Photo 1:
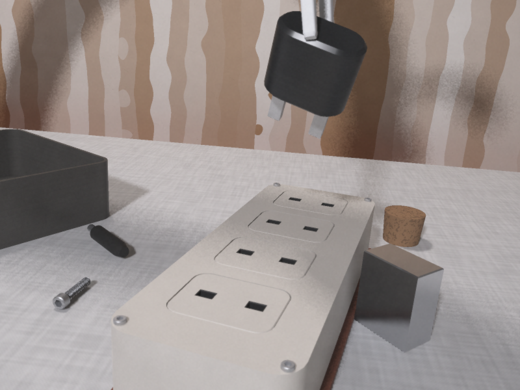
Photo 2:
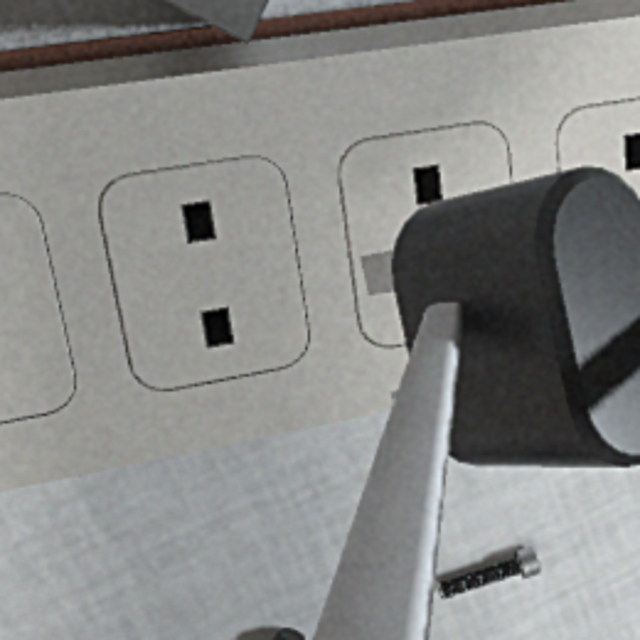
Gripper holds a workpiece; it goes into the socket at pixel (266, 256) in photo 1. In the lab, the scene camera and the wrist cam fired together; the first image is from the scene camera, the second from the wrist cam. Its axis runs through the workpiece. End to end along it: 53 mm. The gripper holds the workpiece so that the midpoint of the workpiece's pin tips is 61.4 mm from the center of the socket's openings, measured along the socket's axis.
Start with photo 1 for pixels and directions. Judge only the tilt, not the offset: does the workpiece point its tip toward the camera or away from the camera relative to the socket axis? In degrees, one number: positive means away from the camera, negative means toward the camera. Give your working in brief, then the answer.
If it were straight, the workpiece would be seen about 80° from end-on
It's seen about 51° from end-on
Its tail end leans 80 - 51 = 29° toward the camera, so its tip points away from the camera
So: 29
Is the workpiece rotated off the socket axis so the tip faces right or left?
left
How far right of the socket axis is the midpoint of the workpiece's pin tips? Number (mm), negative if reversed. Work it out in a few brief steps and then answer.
Tip at [294, 125], socket at [266, 256]
Gap along the axis ≈ 61.4 mm
Pushed straight in, it lands at [284, 240]
Its miss has a component of 16.9 px right
Scale that way ≈ 1.96 px/mm
Offset = 16.9 / 1.96 = 8.6 mm
So: 8.6
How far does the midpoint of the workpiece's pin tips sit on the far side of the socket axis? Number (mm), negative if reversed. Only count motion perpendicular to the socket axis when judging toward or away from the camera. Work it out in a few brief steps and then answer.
Photo 1: tip at [294, 125], socket at [266, 256]
Photo 2: tip at [388, 341], socket at [433, 236]
Let g be the gap along the axis, d the offset away from photo 1's camera, and s the offset to the right in photo 1
s ≈ 8.6 mm
In photo 1 it looks 64.7 mm out along the axis: 0.9 g + 0.43 d - 0.01 s = 64.7
In photo 2 it looks 17.0 mm across the axis (down is positive): 0.93 d - 0.37 s = 17.0
Solving: g = 61.6 mm, d = 21.7 mm
So: 21.7
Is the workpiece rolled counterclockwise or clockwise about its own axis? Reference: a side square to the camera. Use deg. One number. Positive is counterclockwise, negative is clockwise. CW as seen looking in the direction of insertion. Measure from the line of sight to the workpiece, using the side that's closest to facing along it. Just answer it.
-11
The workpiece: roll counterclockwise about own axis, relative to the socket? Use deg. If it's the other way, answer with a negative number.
-1
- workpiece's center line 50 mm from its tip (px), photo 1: [321, 36]
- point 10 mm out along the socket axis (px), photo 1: [267, 237]
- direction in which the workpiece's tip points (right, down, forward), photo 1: [-0.18, 0.65, 0.74]
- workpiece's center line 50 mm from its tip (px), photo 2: [607, 317]
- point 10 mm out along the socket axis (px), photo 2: [446, 249]
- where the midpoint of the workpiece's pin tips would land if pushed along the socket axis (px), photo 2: [320, 244]
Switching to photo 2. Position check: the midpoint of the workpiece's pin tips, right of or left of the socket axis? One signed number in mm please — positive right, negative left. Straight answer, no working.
-23.3
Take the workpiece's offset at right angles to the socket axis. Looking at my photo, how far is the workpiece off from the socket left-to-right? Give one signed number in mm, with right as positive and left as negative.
-23.3 mm
